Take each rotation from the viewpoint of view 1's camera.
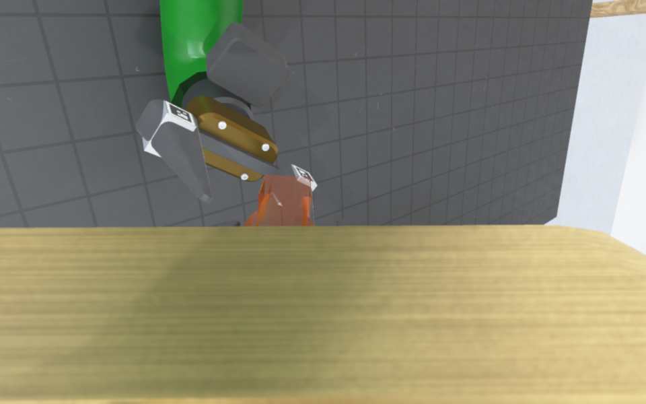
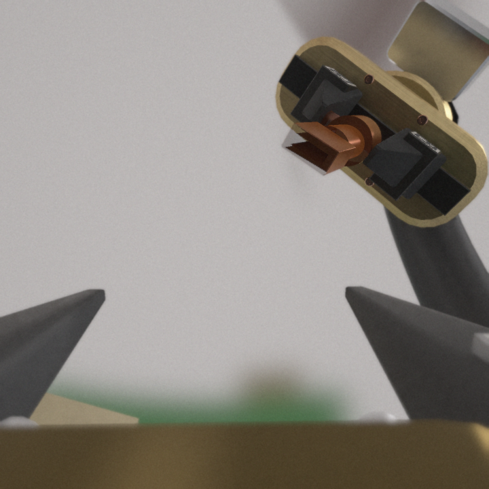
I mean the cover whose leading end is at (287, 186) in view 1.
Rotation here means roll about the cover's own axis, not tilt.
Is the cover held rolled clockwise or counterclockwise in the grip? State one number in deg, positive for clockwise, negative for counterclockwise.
5

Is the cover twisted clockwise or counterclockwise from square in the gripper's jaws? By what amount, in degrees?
5° clockwise

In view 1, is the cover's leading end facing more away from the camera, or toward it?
Away
